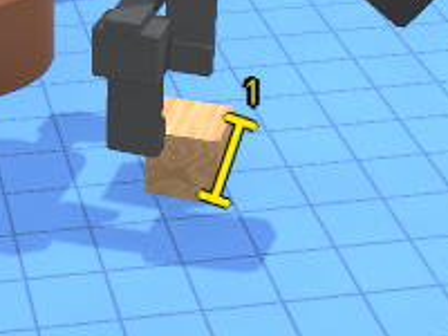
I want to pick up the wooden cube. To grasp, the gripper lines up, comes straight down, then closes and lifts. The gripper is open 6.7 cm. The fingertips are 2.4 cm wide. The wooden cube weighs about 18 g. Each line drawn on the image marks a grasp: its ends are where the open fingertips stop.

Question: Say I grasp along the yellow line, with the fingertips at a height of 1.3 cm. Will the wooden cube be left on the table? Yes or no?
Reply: No
